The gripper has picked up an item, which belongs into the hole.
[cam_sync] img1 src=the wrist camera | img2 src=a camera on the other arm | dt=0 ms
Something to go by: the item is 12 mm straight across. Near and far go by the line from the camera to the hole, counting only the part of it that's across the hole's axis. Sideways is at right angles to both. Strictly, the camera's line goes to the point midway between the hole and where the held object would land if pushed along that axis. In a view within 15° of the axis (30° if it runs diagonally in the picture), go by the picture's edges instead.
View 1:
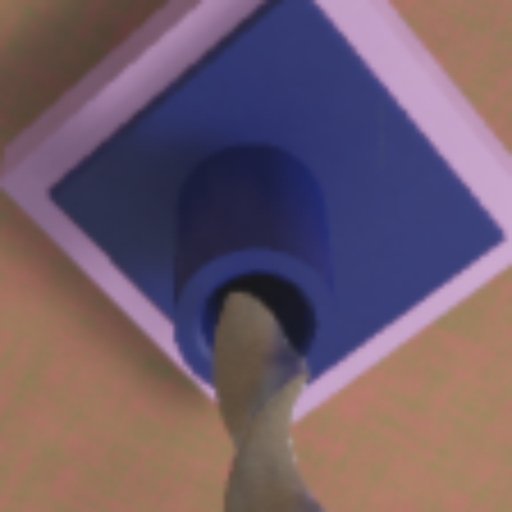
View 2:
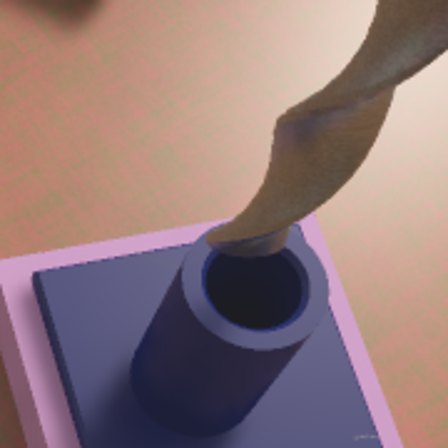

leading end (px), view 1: (256, 328)
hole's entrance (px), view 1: (255, 326)
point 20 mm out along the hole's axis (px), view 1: (258, 405)
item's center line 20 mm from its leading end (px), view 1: (266, 419)
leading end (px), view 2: (246, 240)
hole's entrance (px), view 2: (255, 283)
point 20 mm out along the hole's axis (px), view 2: (303, 209)
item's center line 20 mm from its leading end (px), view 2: (305, 159)
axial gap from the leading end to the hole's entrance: 9 mm
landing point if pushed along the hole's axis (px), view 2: (227, 271)
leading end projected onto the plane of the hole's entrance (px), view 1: (254, 295)
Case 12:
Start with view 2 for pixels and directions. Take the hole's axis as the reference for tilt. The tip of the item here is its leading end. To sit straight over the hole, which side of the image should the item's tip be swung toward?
Right
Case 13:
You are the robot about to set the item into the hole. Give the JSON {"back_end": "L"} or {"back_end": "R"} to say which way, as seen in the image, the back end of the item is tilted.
{"back_end": "R"}
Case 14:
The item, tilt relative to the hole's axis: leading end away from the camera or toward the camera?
toward
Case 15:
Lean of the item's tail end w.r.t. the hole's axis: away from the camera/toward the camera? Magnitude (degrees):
3° away
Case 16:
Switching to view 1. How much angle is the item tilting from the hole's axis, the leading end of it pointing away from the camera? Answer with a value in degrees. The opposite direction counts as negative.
-4
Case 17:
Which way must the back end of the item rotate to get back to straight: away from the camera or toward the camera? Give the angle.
Toward the camera, 4°
